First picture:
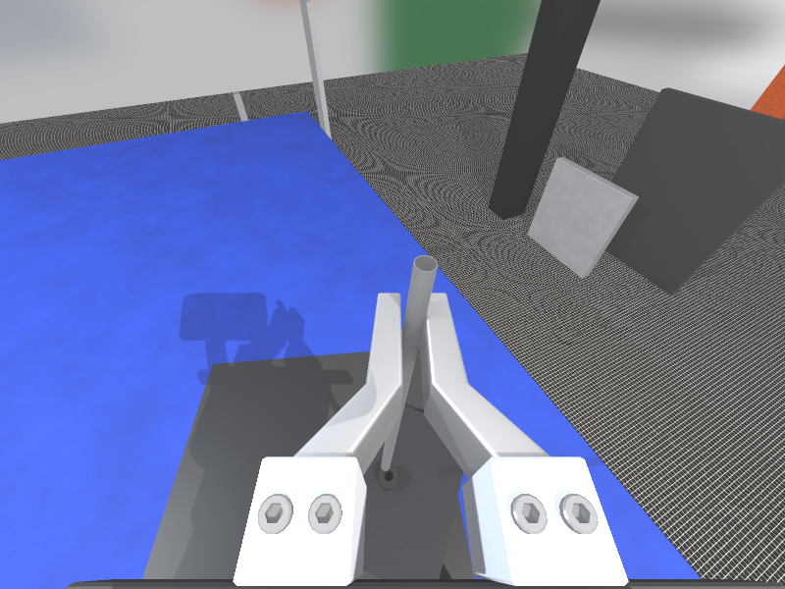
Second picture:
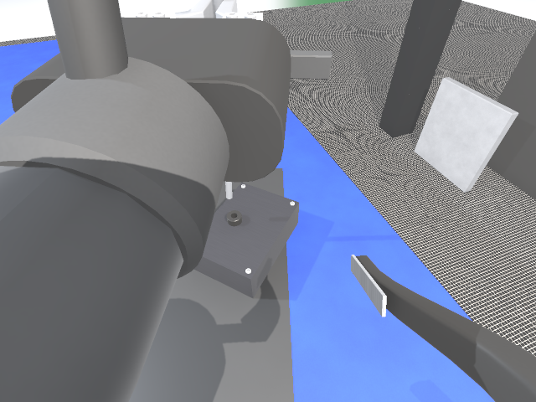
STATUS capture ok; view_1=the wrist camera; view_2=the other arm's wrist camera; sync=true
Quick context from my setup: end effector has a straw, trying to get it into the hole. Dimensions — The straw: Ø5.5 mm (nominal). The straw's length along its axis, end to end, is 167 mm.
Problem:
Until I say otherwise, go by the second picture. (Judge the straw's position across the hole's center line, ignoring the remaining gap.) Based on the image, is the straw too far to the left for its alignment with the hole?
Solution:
Yes

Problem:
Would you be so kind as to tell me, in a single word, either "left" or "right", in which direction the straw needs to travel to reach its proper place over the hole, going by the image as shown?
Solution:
right

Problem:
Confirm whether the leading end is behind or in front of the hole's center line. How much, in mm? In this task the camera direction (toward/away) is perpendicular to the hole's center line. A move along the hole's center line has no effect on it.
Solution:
Behind, 0.5 mm

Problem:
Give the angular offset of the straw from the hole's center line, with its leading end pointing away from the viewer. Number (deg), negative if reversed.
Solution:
+1
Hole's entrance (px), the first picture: (388, 475)
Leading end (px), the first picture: (385, 466)
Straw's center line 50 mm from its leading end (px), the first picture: (390, 438)
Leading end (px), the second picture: (229, 197)
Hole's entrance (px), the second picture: (234, 215)
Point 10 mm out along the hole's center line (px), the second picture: (232, 208)
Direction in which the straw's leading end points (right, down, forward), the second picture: [-0.05, 0.70, 0.71]
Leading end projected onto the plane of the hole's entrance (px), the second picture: (232, 215)
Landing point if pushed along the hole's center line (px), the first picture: (386, 475)

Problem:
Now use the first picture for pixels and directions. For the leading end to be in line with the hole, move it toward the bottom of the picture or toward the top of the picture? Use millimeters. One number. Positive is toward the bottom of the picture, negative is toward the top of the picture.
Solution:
0.0
